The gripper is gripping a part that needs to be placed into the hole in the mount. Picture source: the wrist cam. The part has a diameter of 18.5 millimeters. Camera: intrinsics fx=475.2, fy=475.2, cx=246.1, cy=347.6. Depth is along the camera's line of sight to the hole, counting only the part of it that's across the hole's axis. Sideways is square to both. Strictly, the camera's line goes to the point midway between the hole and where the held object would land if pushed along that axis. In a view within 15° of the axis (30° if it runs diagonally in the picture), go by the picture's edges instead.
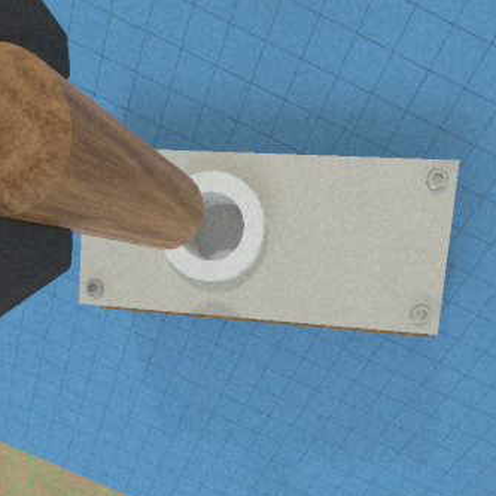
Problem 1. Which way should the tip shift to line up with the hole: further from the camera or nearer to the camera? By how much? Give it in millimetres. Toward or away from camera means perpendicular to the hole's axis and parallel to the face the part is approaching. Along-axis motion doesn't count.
nearer, 2.8 mm

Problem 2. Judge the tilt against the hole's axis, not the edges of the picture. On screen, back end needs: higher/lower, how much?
Higher, 2°

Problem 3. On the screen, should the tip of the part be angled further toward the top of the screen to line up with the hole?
No

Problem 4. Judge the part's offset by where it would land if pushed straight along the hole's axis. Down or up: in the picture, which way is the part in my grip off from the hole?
down

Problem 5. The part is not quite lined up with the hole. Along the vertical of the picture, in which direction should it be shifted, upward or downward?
Upward

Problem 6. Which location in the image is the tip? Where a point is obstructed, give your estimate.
x=166, y=209

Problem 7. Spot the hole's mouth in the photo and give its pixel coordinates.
x=210, y=226

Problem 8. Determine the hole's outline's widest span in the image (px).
69 px

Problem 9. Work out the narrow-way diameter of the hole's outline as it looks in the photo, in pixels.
66 px

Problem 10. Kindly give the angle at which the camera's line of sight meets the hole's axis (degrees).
16 degrees

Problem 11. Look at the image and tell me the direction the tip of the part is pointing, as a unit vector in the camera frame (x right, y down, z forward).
[0.16, -0.14, 0.98]

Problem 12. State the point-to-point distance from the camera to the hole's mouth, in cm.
14.5 cm

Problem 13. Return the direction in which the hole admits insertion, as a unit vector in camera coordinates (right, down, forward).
[0.16, -0.11, 0.98]

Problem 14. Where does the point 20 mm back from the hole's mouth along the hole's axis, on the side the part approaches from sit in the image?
x=192, y=215

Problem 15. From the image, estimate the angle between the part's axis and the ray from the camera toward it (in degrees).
20 degrees

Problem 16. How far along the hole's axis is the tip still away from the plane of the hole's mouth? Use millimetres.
29.6 mm

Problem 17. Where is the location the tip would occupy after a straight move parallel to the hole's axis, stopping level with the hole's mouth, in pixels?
x=198, y=227

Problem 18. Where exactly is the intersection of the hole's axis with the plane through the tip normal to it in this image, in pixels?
x=181, y=208

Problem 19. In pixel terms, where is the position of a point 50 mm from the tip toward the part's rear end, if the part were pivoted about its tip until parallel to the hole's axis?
x=44, y=141
